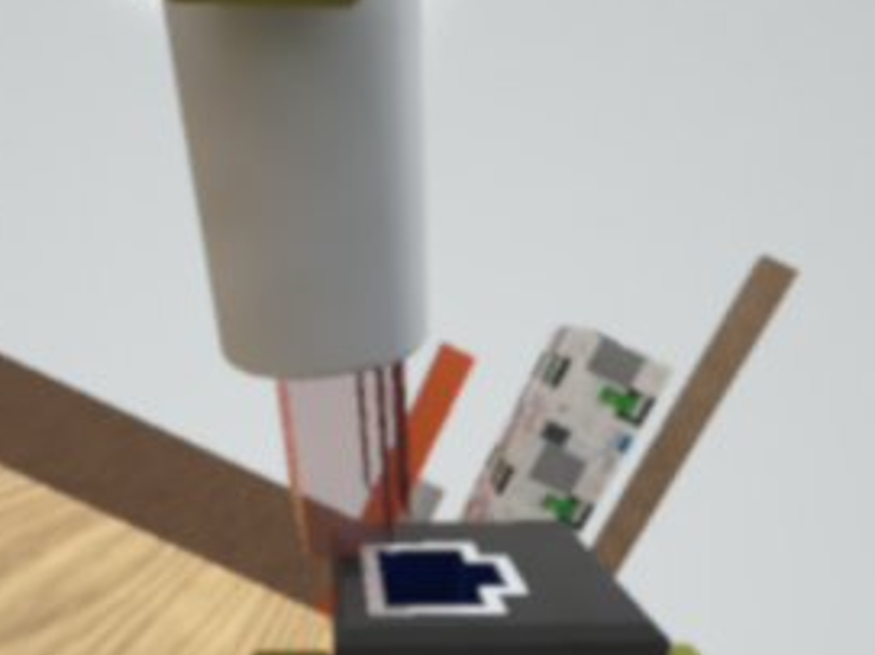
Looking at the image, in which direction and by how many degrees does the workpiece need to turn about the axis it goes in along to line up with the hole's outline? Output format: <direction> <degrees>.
clockwise 9
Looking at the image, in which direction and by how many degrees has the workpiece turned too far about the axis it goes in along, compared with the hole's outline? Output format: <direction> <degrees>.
counterclockwise 9
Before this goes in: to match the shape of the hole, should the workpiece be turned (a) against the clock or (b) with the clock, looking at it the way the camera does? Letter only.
b
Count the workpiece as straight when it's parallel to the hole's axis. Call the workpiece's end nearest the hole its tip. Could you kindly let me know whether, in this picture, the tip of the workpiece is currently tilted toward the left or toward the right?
The tip is tilted toward the right.
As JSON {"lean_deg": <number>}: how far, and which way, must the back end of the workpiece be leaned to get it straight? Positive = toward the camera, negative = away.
{"lean_deg": -13}
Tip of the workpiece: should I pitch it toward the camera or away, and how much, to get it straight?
Toward, 13°
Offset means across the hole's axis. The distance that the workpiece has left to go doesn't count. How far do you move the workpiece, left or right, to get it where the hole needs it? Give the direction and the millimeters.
6.9 mm right
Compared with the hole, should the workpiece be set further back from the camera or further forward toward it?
Further forward
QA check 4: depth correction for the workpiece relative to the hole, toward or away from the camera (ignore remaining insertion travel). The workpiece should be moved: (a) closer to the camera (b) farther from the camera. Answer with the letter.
a
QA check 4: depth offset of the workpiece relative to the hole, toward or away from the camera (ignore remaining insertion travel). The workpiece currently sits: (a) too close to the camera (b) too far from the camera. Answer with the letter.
b
